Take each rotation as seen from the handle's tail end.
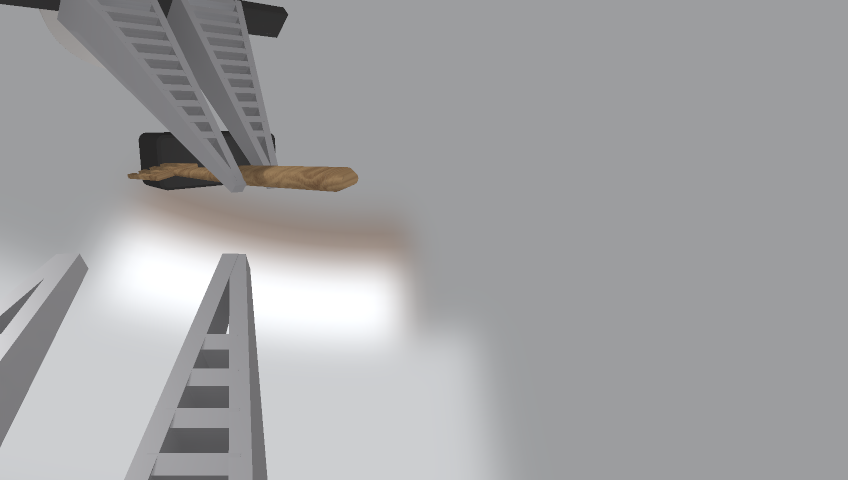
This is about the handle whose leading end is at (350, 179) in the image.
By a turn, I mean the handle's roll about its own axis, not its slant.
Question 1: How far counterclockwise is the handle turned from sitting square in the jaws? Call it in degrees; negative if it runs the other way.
-14
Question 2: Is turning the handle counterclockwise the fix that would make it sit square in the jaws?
yes
